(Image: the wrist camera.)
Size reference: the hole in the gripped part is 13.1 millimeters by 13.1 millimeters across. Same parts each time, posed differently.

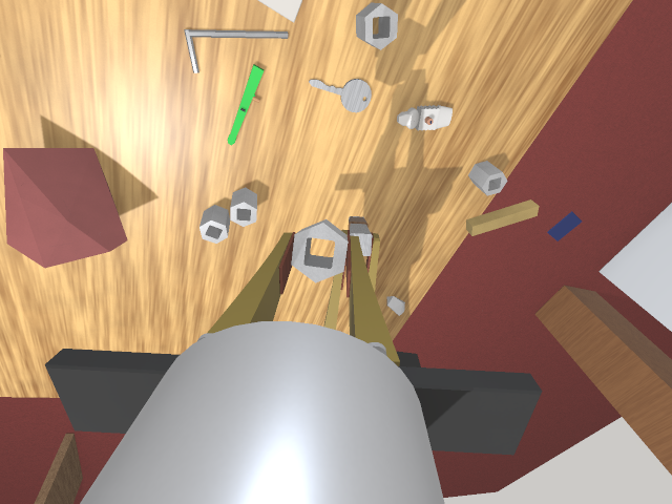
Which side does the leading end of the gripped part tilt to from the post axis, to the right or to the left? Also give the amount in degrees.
2° left

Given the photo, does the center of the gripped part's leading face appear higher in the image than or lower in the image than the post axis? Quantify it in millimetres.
1 mm higher

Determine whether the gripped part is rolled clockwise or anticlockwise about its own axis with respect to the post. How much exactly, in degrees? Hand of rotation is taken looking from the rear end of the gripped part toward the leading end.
5° clockwise

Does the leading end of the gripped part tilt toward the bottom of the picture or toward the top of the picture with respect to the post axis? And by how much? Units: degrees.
1° down

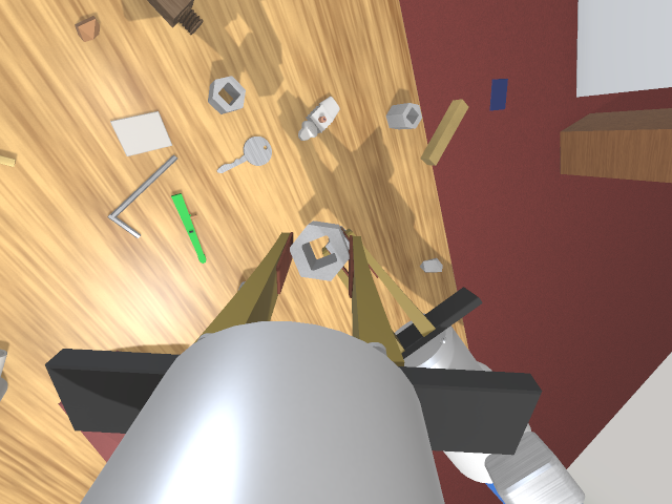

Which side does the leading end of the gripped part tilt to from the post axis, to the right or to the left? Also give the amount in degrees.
0°

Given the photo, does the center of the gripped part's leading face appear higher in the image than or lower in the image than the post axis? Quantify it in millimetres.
3 mm higher

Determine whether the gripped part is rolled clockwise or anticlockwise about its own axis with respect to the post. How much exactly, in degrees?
19° clockwise

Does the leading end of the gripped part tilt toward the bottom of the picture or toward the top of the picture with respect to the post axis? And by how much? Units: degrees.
3° up

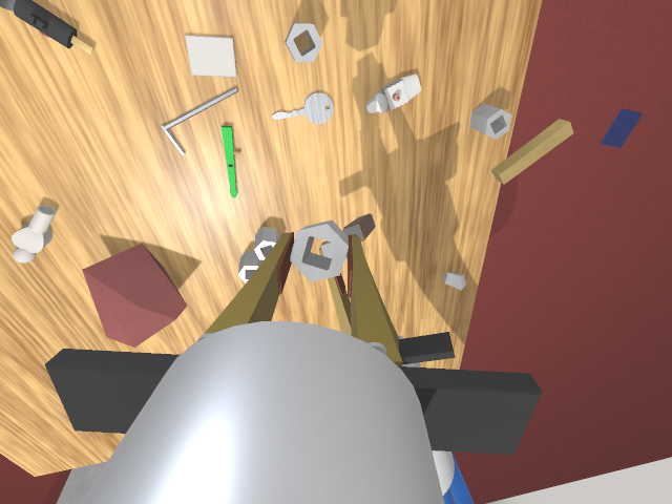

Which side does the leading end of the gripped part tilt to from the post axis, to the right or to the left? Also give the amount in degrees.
10° left

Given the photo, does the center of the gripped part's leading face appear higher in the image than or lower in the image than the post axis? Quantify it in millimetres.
8 mm higher

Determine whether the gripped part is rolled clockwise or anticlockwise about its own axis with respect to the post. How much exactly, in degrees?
36° clockwise

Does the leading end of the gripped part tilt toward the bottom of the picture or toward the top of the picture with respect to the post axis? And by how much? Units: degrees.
4° down

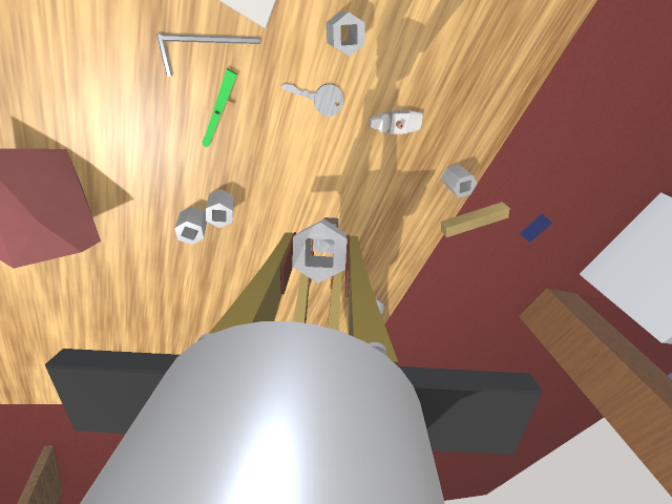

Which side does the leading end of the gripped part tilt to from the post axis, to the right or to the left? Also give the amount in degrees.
0°

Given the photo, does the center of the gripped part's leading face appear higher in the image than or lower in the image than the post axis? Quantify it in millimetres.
0 mm

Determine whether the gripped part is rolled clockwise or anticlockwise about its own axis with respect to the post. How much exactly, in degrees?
0°

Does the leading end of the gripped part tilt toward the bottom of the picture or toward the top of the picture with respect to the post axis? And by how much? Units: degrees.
0°

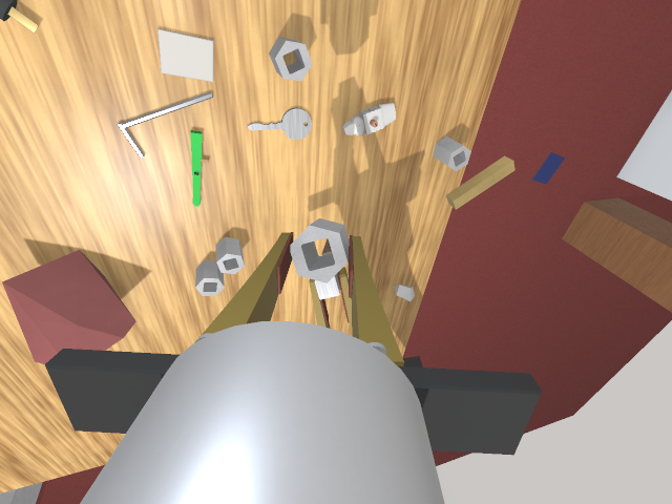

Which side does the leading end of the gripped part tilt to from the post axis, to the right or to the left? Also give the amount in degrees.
4° right

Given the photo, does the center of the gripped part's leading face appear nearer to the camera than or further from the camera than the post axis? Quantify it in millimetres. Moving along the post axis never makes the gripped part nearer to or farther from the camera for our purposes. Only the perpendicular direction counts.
29 mm nearer

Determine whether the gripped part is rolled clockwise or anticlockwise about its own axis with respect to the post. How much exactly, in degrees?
2° anticlockwise

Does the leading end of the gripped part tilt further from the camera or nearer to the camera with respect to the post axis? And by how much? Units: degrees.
1° further
